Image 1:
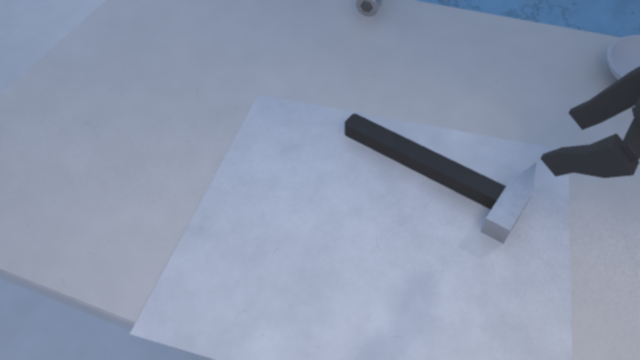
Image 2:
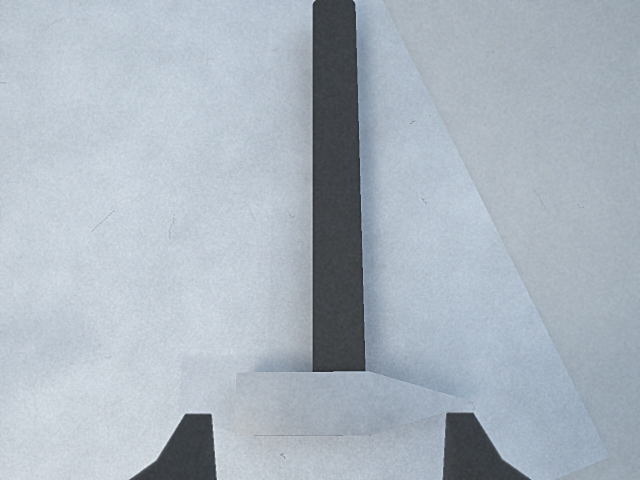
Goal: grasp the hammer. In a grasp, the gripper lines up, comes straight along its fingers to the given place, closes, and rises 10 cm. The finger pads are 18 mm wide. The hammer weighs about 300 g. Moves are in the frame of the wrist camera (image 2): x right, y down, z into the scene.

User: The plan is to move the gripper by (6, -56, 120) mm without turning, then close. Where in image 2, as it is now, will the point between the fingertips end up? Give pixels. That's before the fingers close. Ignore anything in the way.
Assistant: (339, 216)

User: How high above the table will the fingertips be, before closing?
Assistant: 10 mm

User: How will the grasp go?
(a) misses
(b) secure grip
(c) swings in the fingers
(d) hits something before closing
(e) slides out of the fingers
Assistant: b

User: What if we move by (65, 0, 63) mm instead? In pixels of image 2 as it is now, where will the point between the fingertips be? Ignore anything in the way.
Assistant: (523, 381)

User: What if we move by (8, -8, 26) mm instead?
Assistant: (358, 384)
